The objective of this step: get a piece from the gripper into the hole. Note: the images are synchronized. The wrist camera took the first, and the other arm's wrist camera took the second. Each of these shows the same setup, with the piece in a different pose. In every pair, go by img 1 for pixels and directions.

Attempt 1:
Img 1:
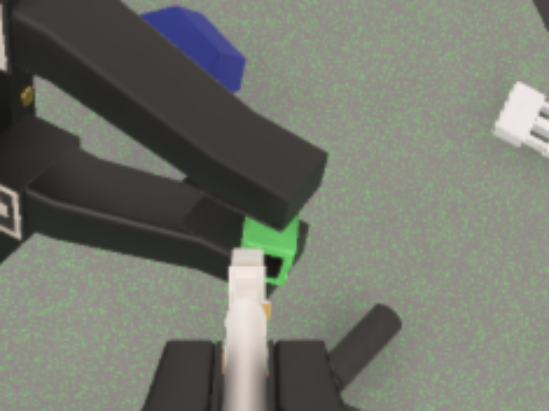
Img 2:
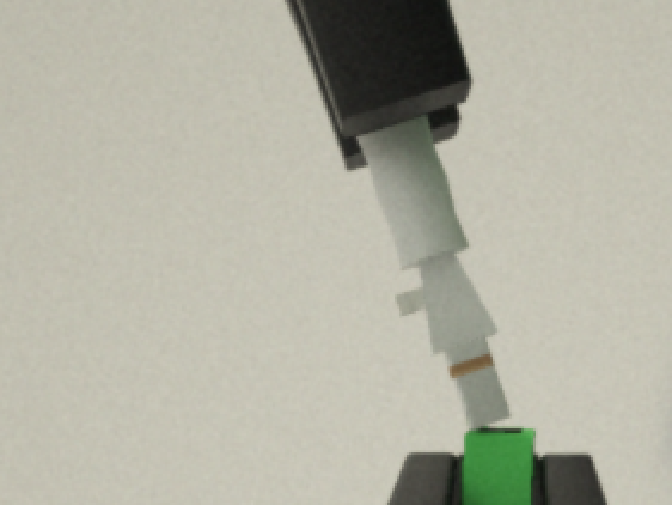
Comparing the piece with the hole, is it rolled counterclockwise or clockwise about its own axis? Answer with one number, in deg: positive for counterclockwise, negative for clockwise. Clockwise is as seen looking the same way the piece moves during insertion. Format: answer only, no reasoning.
12.6
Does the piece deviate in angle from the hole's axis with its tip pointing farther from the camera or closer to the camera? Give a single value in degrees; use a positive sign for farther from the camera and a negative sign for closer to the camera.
19.8
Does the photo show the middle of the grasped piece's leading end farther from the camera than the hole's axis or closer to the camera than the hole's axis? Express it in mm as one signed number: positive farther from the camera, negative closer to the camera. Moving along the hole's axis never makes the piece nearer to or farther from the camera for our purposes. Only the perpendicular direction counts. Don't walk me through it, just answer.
-1.9
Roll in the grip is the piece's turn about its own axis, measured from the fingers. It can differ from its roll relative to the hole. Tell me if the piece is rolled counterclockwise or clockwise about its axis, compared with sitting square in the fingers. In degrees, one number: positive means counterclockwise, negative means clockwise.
0.0
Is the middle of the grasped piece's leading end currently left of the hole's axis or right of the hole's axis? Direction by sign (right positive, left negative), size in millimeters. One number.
-3.8
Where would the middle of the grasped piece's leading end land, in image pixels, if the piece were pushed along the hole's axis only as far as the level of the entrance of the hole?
(248, 257)

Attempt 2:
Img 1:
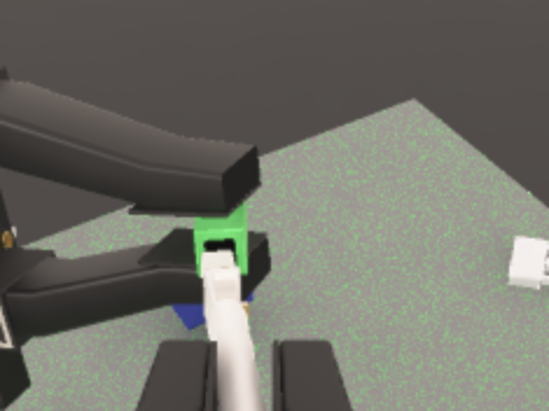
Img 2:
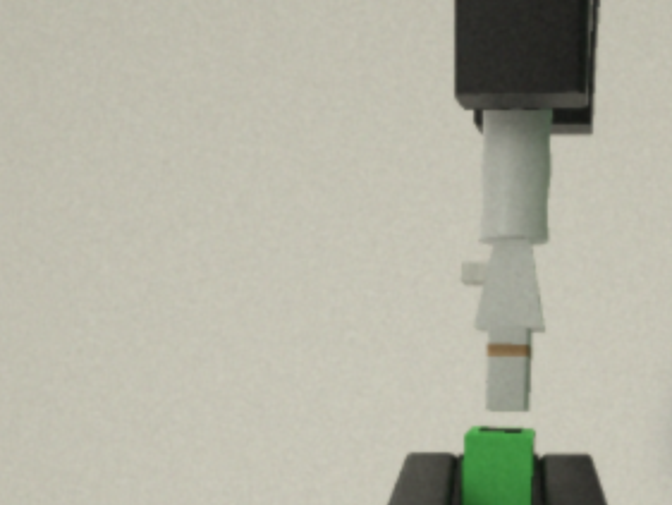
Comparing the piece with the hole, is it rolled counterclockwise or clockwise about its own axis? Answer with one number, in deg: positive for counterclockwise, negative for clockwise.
-3.5
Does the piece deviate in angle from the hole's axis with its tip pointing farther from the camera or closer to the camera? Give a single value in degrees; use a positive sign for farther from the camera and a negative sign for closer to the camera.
1.4
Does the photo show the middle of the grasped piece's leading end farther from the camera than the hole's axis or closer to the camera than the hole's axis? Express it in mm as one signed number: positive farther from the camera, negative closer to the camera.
1.1
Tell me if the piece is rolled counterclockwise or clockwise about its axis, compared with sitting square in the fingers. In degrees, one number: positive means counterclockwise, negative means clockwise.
0.0
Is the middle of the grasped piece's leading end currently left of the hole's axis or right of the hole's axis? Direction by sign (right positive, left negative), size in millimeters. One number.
-0.5
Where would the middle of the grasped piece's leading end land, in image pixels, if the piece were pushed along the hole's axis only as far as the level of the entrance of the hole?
(217, 258)

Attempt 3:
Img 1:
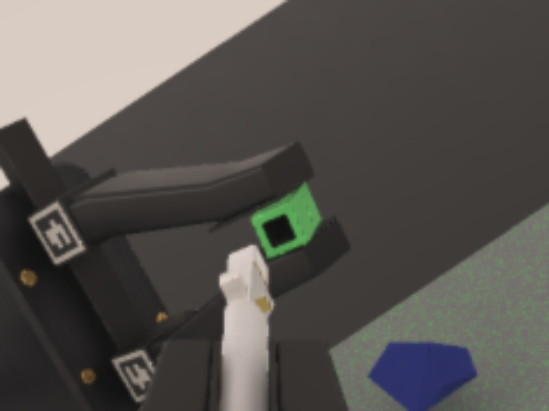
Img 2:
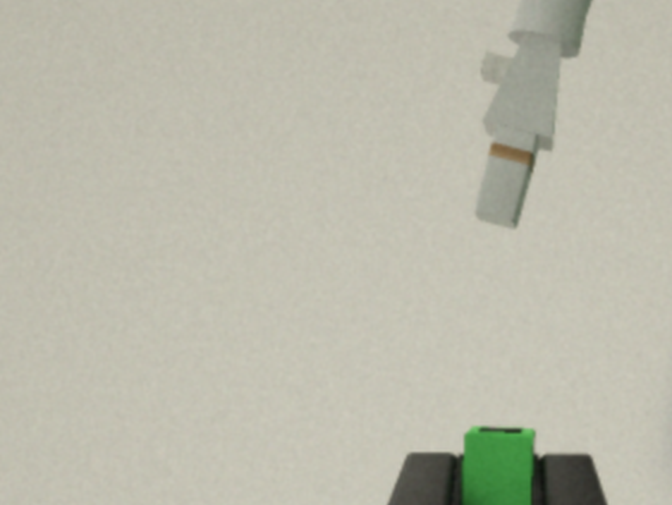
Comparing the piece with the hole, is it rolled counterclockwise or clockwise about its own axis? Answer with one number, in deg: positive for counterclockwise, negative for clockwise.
-1.5
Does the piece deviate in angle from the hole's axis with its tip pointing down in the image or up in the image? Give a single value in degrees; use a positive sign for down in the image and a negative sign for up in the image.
-9.7
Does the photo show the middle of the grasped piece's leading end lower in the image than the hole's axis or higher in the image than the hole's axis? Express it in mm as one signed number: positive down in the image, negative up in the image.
-1.4
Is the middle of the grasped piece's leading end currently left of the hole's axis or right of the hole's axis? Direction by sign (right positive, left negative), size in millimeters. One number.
-1.1
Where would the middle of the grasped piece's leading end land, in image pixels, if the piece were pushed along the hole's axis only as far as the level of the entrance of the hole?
(274, 225)
